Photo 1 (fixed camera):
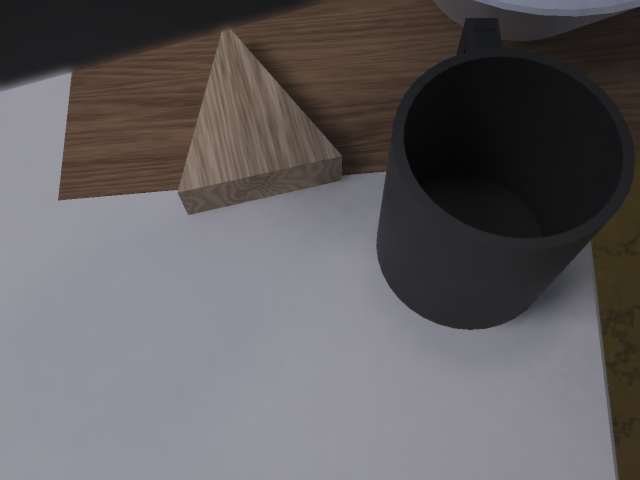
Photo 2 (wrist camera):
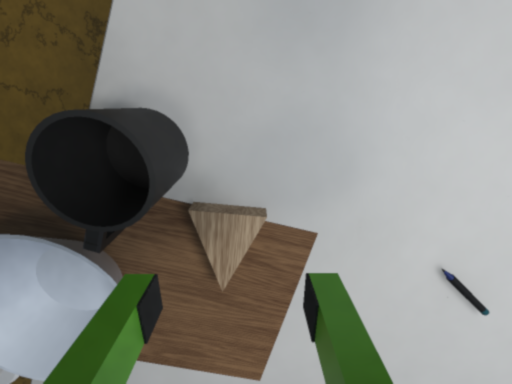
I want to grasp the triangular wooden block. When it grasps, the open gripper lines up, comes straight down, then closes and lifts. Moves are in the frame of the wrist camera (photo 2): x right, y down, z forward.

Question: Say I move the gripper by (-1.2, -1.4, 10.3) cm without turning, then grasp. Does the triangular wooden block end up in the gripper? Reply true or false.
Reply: false

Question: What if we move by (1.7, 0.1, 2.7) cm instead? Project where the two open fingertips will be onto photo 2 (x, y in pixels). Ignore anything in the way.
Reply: (206, 274) and (323, 273)

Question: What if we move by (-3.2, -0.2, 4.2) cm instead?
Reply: (137, 262) and (243, 261)

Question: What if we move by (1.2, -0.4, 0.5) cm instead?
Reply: (189, 279) and (326, 279)

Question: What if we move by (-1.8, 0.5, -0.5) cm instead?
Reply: (118, 306) and (268, 305)
